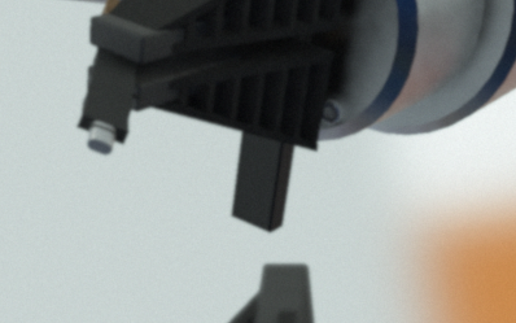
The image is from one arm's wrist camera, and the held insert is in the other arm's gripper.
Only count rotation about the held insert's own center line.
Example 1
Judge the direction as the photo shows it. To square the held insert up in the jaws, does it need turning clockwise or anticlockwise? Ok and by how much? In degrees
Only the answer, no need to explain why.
Anticlockwise, 17°
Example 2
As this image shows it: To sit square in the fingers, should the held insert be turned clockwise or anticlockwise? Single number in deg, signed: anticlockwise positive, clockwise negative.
17
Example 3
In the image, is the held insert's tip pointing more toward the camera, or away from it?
Toward
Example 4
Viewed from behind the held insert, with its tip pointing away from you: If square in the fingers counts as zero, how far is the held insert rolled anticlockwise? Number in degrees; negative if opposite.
17
